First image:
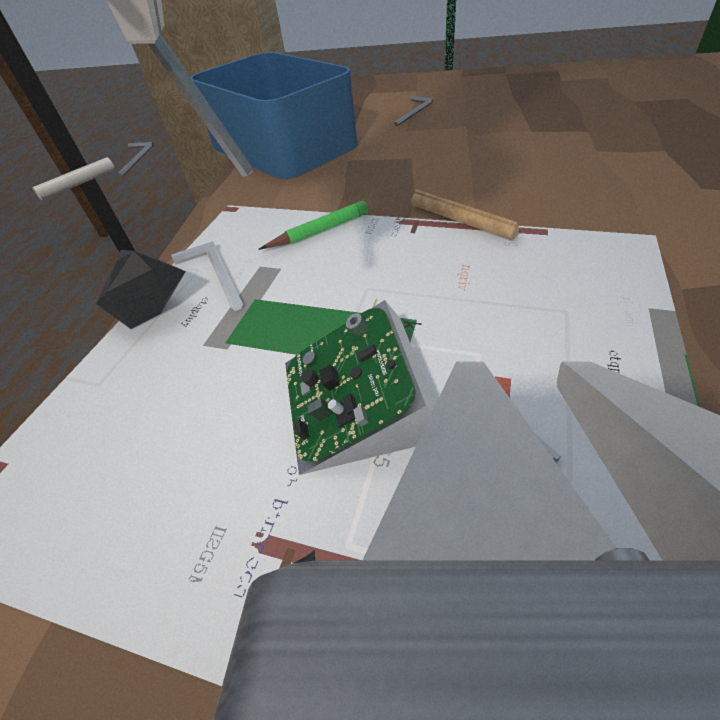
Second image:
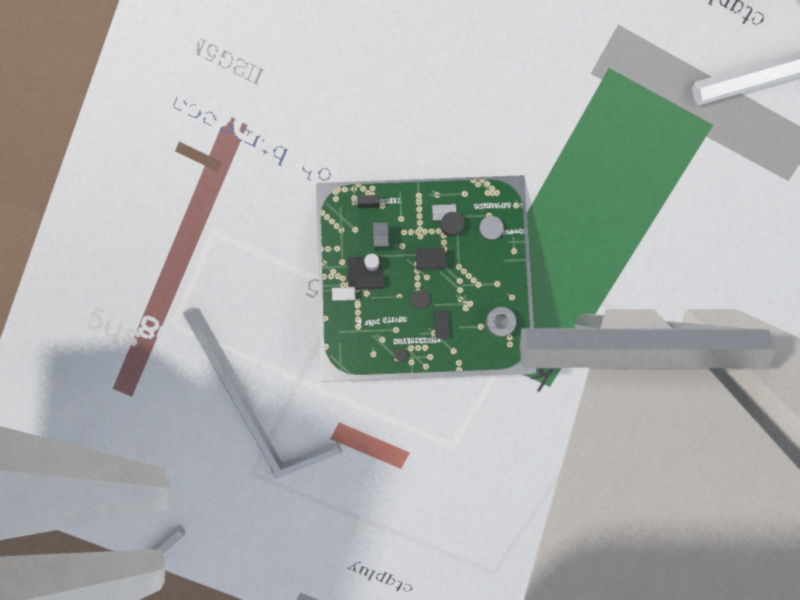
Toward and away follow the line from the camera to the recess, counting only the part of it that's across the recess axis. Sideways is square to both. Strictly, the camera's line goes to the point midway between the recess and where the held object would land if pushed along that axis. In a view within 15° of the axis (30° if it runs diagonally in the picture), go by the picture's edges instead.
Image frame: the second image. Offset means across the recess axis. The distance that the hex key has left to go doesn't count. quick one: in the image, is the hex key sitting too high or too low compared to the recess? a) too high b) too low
b
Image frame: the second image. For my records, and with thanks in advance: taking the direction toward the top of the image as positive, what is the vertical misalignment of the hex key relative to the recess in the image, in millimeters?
-8.0 mm
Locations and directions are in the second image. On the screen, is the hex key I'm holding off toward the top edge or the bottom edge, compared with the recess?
bottom
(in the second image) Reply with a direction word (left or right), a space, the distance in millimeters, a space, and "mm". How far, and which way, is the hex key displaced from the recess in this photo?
right 6.3 mm
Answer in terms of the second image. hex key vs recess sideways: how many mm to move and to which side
6.3 mm, left
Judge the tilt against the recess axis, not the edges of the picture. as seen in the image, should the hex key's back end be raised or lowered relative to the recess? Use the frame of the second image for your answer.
it should be raised.
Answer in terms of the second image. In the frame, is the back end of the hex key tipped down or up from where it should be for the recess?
down
